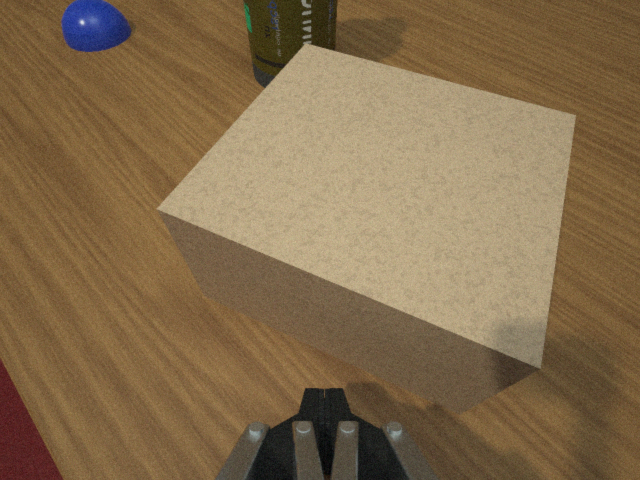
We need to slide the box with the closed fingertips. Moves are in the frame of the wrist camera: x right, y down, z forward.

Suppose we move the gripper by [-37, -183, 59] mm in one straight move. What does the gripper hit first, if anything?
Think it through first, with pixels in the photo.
Path of the gripper's tip: [323, 411] to [254, 27]
Height above the table: 28 mm to 80 mm
After 27 mm, a finger hits the box at [328, 319].
Answer: The box

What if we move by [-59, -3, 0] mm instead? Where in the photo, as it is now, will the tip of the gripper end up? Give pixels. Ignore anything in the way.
[173, 404]

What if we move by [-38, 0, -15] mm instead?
[216, 431]

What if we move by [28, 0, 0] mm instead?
[394, 411]
